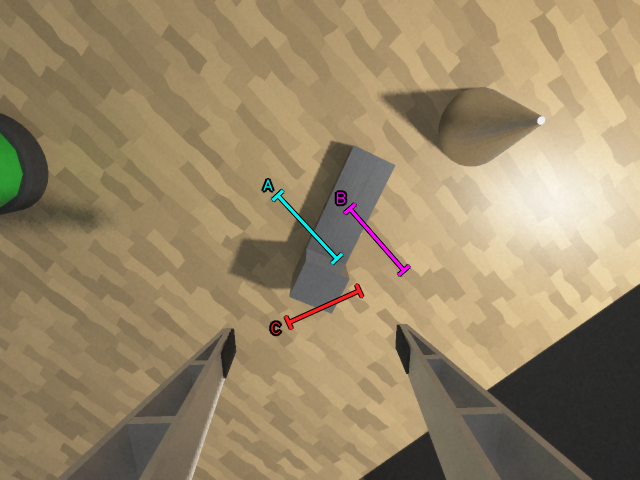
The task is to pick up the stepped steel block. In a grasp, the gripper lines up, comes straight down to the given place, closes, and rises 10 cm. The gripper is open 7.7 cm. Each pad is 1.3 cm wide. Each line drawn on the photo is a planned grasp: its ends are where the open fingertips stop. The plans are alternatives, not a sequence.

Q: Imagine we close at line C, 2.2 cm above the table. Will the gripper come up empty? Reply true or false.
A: true

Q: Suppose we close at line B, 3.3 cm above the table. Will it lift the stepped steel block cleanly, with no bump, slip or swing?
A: No.

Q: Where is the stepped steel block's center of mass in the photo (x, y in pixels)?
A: (333, 242)
